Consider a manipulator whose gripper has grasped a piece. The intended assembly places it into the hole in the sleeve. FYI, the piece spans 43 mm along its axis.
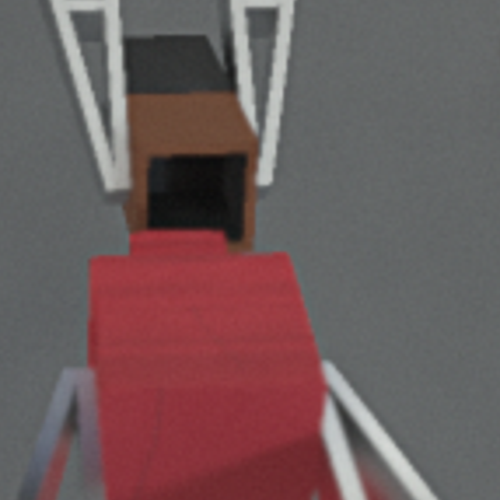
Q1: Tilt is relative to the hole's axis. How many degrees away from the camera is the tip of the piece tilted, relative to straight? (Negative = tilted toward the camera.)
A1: -4.8°

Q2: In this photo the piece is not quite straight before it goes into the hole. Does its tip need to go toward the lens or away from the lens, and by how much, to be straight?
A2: Away from the lens, 4.8°

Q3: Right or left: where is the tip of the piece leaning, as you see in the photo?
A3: right

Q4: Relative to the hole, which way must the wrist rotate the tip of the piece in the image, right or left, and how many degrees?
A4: Left, 3.8 degrees

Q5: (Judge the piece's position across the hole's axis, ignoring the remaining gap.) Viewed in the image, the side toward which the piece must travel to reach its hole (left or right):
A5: Right

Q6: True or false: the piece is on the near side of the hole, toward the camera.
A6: False
